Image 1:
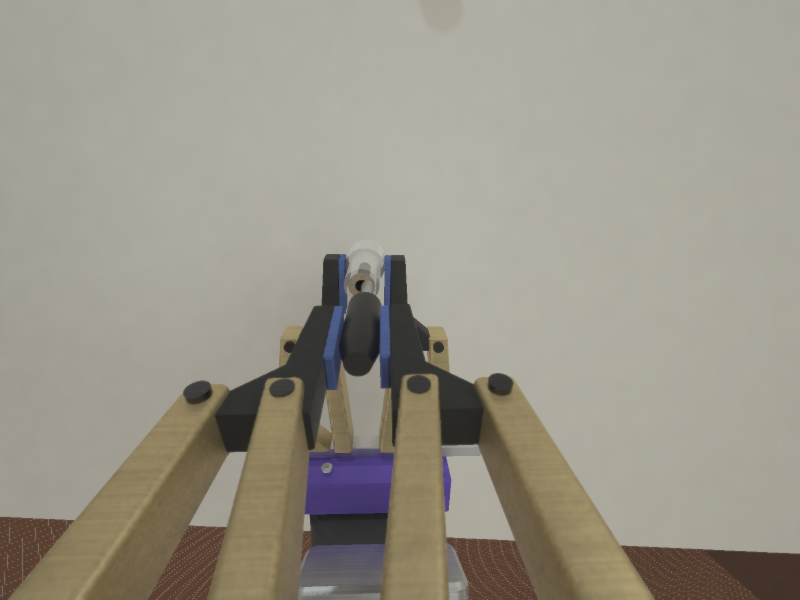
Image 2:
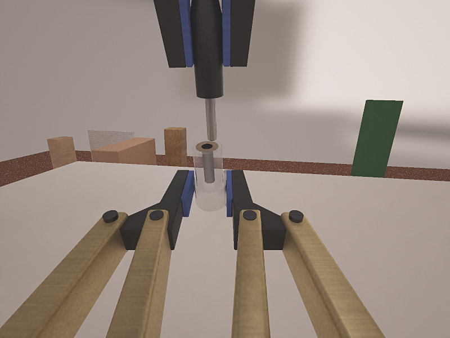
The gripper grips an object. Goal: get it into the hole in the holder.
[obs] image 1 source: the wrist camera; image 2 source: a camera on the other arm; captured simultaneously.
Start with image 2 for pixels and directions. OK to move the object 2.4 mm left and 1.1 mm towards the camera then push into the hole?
Yes. It's already straight, so go ahead.
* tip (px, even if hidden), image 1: (367, 285)
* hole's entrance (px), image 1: (361, 285)
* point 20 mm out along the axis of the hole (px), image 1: (357, 312)
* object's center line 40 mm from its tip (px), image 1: (360, 344)
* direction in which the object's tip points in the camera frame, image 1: [-0.03, -0.40, 0.92]
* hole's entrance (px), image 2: (207, 146)
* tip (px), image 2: (212, 139)
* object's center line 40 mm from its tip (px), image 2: (206, 23)
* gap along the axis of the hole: 2.5 mm
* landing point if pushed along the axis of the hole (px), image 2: (212, 144)
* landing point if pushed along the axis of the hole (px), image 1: (368, 282)
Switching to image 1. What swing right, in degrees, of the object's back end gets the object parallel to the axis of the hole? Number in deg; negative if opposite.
0
